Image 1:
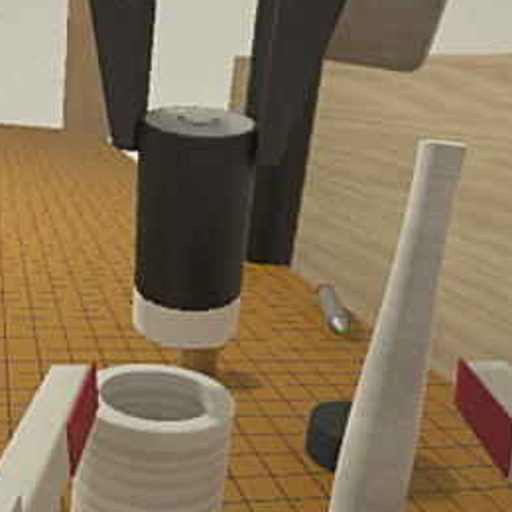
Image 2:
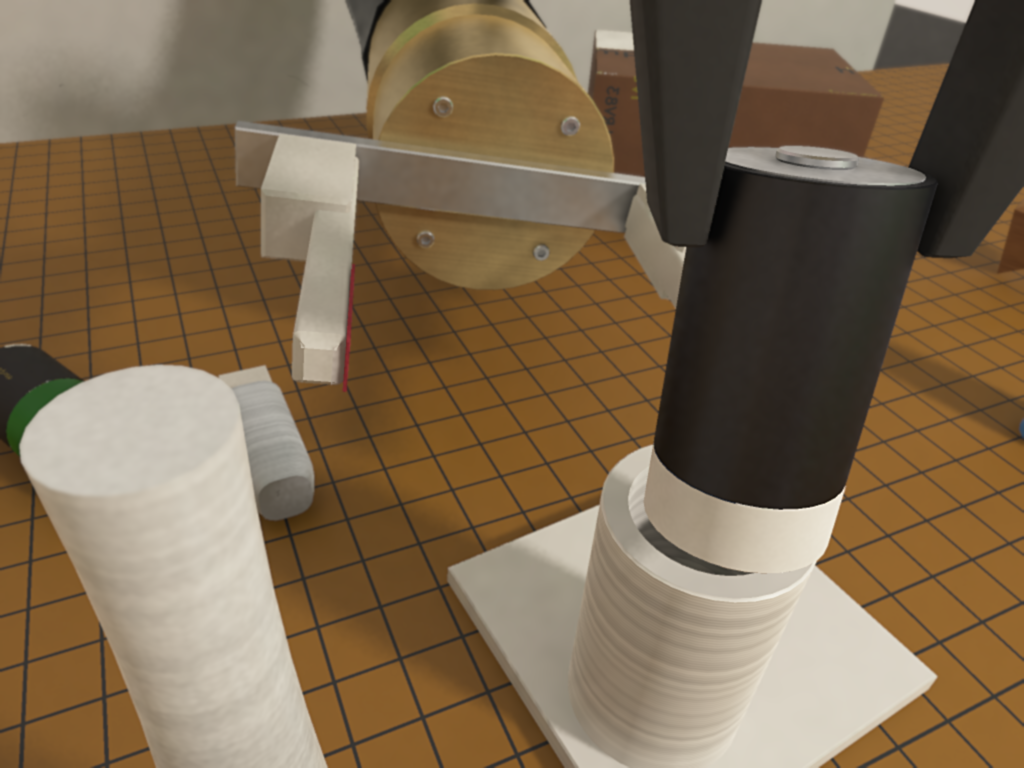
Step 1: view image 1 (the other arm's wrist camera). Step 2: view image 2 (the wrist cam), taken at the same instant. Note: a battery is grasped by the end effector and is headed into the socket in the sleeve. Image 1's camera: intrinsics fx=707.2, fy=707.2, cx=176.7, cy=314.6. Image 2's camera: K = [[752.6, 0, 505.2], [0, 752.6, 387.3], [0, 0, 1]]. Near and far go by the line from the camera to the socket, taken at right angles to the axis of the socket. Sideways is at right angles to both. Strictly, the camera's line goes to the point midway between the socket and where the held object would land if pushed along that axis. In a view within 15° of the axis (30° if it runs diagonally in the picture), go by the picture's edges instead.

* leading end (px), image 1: (185, 321)
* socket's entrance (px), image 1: (157, 394)
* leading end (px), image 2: (733, 516)
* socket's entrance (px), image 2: (708, 511)
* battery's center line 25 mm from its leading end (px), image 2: (769, 359)
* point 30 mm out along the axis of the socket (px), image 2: (753, 370)
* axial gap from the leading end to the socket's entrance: 14 mm
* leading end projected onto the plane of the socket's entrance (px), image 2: (711, 578)
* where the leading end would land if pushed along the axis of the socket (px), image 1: (179, 373)
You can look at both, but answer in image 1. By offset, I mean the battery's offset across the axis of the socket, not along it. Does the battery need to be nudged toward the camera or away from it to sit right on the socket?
Toward it
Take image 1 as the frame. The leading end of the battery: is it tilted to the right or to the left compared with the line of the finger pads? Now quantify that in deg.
1° right
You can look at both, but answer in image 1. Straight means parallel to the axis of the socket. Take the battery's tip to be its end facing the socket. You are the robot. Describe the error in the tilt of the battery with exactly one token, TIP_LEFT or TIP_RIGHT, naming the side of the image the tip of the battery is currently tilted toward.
TIP_RIGHT
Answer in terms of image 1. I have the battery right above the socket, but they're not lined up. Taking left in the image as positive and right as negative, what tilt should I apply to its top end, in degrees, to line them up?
-2°
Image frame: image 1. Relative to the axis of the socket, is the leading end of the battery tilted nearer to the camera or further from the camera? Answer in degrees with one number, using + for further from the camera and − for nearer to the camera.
11
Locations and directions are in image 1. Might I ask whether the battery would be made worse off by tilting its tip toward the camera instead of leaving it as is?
No
